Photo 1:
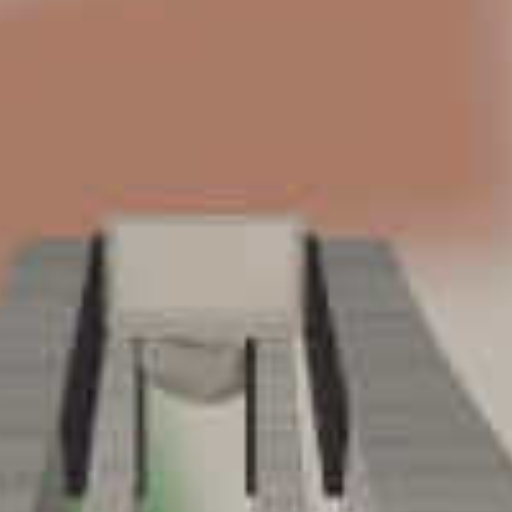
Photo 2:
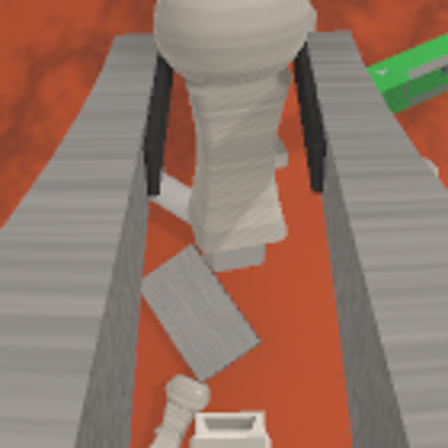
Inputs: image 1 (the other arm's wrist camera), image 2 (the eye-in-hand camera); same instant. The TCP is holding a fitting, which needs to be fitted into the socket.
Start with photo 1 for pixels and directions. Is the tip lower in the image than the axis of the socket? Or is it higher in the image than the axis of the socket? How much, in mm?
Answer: higher, 3.6 mm
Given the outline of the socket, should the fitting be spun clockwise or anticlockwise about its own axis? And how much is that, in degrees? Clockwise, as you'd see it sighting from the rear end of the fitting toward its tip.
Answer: clockwise, 12°
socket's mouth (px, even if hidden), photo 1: (204, 306)
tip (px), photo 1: (191, 328)
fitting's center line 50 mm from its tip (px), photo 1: (196, 365)
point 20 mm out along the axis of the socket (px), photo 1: (204, 329)
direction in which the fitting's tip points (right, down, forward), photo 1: [-0.01, -0.16, -0.99]
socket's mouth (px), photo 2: (229, 423)
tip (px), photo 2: (236, 262)
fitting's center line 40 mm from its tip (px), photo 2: (233, 63)
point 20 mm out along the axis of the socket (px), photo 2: (228, 368)
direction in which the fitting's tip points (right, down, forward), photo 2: [0.00, 0.85, 0.52]
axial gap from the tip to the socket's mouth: 45.8 mm
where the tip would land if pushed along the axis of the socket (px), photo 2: (238, 410)
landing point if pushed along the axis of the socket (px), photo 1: (187, 274)
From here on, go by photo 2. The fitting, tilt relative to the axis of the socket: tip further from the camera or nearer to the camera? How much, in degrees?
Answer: 0°
